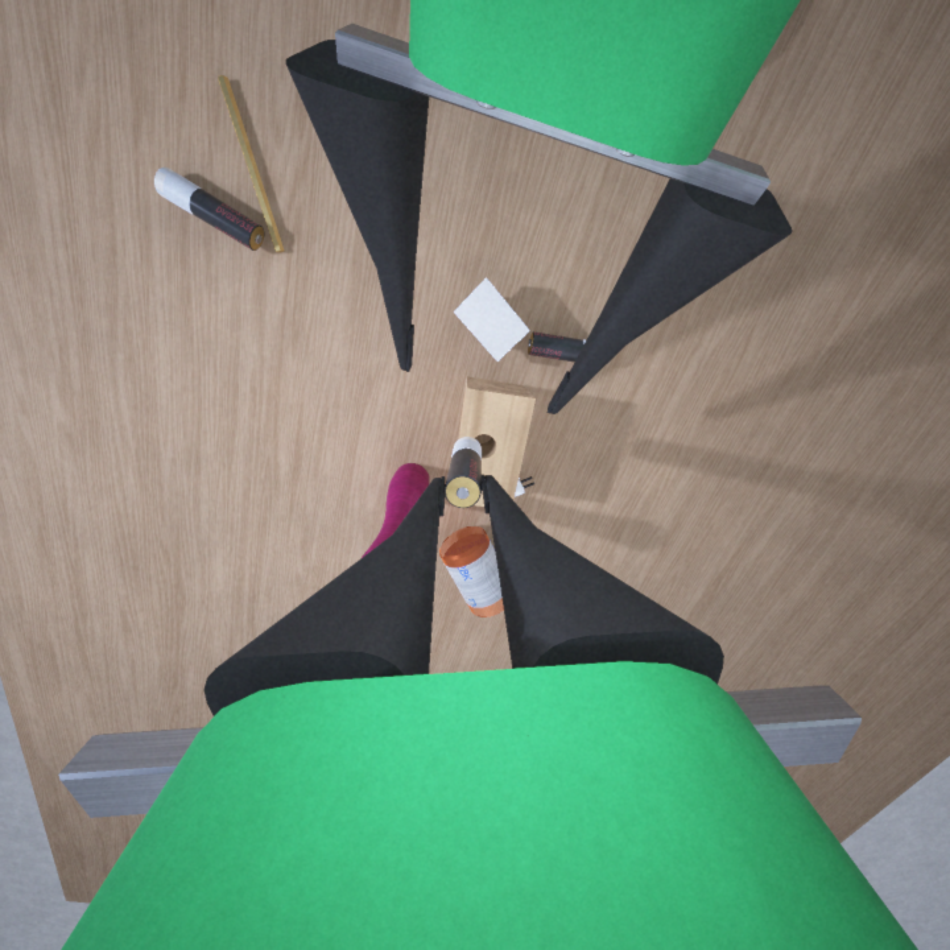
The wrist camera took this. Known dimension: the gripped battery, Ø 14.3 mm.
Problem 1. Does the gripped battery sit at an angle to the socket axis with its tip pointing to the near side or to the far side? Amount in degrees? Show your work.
Tip at x=467, y=450
50 mm back along its center line: x=462, y=492
If it were straight, that would be at x=468, y=492
The difference has a component of 0.1 px to the near side
At about 2.35 px/mm, that's 0.1 / 2.35 = 0.0 mm
Its back end leans asin(0.0 / 50) = 0° that way
So: 0 deg

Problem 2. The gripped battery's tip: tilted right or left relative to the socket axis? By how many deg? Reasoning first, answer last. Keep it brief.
Tip at x=467, y=450
50 mm back along its center line: x=462, y=492
If it were straight, that would be at x=468, y=492
The difference has a component of 5.7 px left
At about 2.6 px/mm, that's 5.7 / 2.6 = 2.2 mm
Its back end leans asin(2.2 / 50) = 3° that way, so its tip points right
So: right, 3 deg

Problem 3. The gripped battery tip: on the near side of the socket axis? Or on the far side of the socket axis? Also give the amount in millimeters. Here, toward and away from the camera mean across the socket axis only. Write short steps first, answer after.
Tip at x=467, y=450, socket at x=483, y=446
Gap along the axis ≈ 26.8 mm
Pushed straight in, it lands at x=467, y=435
Its miss has a component of 13.0 px to the near side
Scale that way ≈ 1.64 px/mm
Offset = 13.0 / 1.64 = 7.9 mm
So: near side, 7.9 mm
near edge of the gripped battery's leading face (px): x=466, y=436
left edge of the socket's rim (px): x=471, y=447
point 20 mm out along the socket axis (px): x=485, y=458
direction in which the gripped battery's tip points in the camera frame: [0.02, -0.39, 0.92]
